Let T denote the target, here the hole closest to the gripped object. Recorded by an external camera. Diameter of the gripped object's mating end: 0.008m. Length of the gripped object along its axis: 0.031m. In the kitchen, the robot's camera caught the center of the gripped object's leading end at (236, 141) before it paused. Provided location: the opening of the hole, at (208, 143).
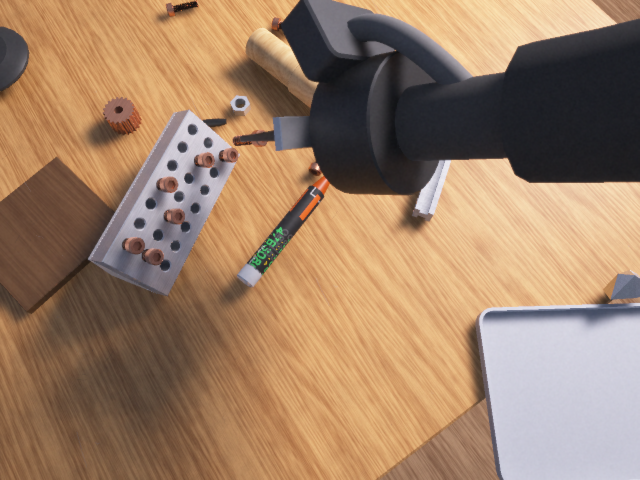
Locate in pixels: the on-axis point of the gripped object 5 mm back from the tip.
(240, 140)

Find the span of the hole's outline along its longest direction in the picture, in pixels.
11

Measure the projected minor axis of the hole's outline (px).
8

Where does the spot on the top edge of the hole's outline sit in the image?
(207, 138)

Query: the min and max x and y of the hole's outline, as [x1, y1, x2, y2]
[204, 138, 212, 148]

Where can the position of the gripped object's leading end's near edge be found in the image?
(232, 141)

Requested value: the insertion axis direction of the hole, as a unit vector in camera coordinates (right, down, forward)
[-0.74, -0.07, 0.67]

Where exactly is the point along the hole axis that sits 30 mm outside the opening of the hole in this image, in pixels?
(230, 140)

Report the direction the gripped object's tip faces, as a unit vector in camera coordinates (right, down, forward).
[-0.74, -0.07, 0.67]

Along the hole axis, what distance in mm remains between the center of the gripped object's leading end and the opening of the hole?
36 mm

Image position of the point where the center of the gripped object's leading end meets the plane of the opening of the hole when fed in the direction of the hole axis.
(208, 144)

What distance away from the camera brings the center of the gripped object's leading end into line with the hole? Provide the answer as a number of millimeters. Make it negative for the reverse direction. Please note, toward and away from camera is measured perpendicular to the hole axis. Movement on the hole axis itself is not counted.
0

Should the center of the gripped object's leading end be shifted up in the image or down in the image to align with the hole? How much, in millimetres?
1 mm up

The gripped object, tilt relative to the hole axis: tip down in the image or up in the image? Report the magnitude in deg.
Can't tell exactly from this view: somewhere between 28° up and 8° down. A closer look or another angle would help.

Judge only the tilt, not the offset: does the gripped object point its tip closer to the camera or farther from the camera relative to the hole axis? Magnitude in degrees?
Unclear from this view: probably between 31° closer and 11° farther. I'd look again from closer, or from another side.
